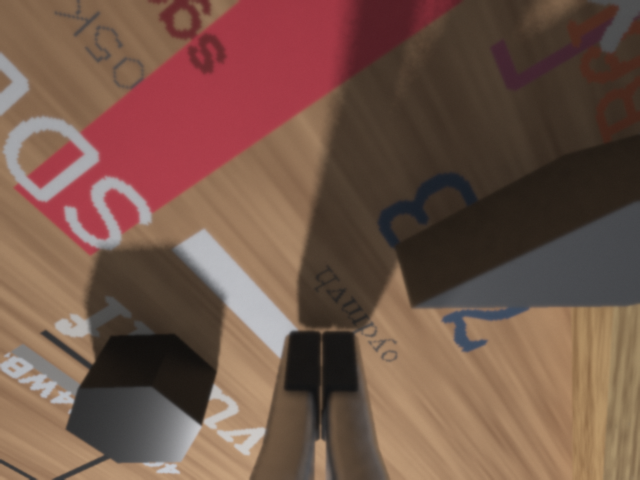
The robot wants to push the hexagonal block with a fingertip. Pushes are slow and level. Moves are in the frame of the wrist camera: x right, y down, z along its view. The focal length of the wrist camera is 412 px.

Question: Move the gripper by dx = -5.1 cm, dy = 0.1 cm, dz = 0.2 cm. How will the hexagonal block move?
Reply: It slides, and turns counterclockwise by about 40° (seen from above).

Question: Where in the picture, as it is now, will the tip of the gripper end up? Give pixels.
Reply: (125, 361)
